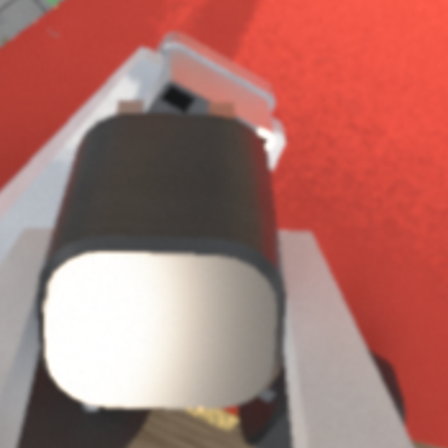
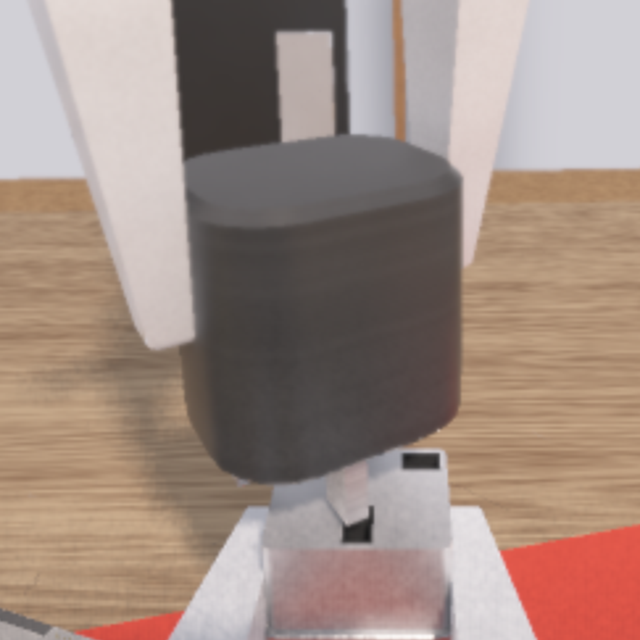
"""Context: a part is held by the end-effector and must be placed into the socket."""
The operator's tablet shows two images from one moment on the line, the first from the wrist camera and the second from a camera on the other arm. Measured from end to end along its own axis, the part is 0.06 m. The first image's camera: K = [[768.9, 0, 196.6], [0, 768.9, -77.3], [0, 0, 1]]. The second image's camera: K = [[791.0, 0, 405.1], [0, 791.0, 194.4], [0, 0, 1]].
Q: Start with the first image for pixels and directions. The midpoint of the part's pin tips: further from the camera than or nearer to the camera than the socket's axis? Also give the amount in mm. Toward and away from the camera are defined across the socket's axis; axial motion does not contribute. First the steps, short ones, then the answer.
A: The first image: leading end at (175, 141), socket at (195, 147)
The second image: leading end at (328, 485), socket at (360, 494)
Let g be the gap along the axis, d the offset away from the first image's camera, and s the offset to the right in the first image
s ≈ -5.0 mm
In the first image it looks -1.4 mm out along the axis: 0.56 g + 0.83 d + 0.02 s = -1.4
In the second image it looks 1.7 mm out along the axis: 0.77 g - 0.57 d + 0.27 s = 1.7
Solving: g = 1.9 mm, d = -2.8 mm
Answer: 2.8 mm nearer

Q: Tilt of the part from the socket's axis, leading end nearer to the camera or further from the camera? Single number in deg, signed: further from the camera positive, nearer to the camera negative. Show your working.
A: If it were straight, the part would be seen about 34° from end-on
It's seen about 33° from end-on
Its tail end leans 34 - 33 = 1° nearer to the camera, so its leading end points further from the camera
Answer: 1

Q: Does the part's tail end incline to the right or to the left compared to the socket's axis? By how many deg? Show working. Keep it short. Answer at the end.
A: Leading end at (175, 141)
50 mm back along its center line: (163, 291)
If it were straight, that would be at (165, 294)
The difference has a component of 1.3 px to the left
At about 5.35 px/mm, that's 1.3 / 5.35 = 0.2 mm
Its tail end leans asin(0.2 / 50) = 0° that way
Answer: 0°

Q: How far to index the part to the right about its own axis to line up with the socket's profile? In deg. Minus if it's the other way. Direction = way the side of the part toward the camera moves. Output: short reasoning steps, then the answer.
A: Across its leading end, its midline runs from (119, 139) to (232, 142)
Matched to the socket, that would run from (127, 114) to (223, 167)
So it's rolled about 31° to the left
Answer: 31
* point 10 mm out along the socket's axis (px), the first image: (195, 171)
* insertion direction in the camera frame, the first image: [0.01, -0.31, 0.95]
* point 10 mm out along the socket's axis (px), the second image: (359, 447)
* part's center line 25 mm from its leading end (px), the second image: (322, 362)
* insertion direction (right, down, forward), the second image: [0.00, 0.95, 0.32]
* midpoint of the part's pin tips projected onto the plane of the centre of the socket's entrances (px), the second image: (328, 494)
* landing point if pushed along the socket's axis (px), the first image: (176, 136)

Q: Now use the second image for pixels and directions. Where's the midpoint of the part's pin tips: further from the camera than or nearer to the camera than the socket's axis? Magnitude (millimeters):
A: 0.6 mm further

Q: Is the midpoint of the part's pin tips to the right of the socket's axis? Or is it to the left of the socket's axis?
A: left

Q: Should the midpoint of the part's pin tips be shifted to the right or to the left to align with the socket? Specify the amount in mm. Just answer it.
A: 5.7 mm right
